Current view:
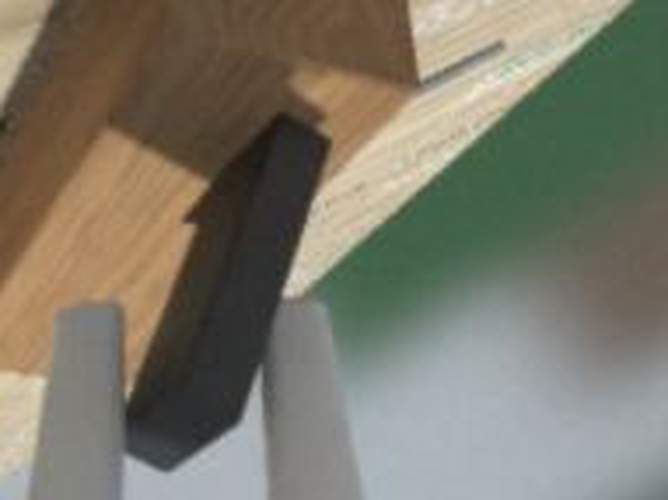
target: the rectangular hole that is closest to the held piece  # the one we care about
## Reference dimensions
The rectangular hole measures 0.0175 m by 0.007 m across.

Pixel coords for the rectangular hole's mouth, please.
[236, 192]
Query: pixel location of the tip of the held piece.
[270, 165]
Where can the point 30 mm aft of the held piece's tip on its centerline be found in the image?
[184, 399]
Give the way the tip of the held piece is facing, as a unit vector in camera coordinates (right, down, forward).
[0.30, -0.75, 0.59]
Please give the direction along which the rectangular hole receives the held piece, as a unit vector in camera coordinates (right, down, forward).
[-0.02, -0.86, 0.51]
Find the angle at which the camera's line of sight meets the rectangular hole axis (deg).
59 degrees
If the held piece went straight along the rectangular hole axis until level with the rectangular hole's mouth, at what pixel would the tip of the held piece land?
[269, 154]
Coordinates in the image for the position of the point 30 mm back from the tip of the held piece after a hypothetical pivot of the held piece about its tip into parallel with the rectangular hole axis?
[286, 429]
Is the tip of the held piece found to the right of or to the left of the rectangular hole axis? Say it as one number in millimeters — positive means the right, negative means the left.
3.9
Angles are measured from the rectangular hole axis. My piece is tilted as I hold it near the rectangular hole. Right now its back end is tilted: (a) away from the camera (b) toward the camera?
b
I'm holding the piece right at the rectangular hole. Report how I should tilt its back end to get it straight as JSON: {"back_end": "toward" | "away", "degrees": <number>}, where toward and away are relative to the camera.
{"back_end": "away", "degrees": 9}
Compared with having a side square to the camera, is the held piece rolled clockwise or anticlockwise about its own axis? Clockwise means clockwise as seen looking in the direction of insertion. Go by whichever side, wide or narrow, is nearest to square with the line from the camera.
Clockwise
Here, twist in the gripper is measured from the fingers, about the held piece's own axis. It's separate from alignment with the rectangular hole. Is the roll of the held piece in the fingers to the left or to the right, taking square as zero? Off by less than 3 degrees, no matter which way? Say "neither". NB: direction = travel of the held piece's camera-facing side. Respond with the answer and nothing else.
Right
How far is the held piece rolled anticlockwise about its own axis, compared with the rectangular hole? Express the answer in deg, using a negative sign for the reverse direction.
-1
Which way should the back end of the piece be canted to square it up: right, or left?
It should be canted right.
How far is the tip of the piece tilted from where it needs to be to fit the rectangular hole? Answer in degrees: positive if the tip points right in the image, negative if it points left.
+18°
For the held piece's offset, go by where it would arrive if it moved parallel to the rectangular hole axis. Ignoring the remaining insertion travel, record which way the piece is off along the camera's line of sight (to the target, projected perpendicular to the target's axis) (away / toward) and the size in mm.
Toward, 7.7 mm
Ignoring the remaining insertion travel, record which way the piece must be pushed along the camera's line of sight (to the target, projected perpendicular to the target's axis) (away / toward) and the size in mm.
Away, 7.7 mm
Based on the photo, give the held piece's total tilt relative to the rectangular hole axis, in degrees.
20 degrees
